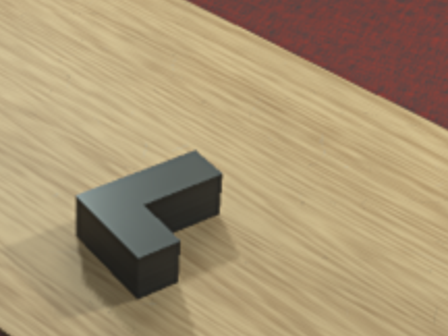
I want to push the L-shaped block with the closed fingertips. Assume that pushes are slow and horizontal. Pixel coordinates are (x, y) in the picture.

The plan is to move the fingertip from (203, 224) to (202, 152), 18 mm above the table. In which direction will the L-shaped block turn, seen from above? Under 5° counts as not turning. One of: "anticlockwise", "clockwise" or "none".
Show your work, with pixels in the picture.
In the picture, it goes mostly up.
The center of mass is at (146, 219). Projected to the push's height, it's at (146, 211).
The push's line passes right of the center of mass.
Pushing up, right of the center of mass, turns it counterclockwise.
Answer: anticlockwise
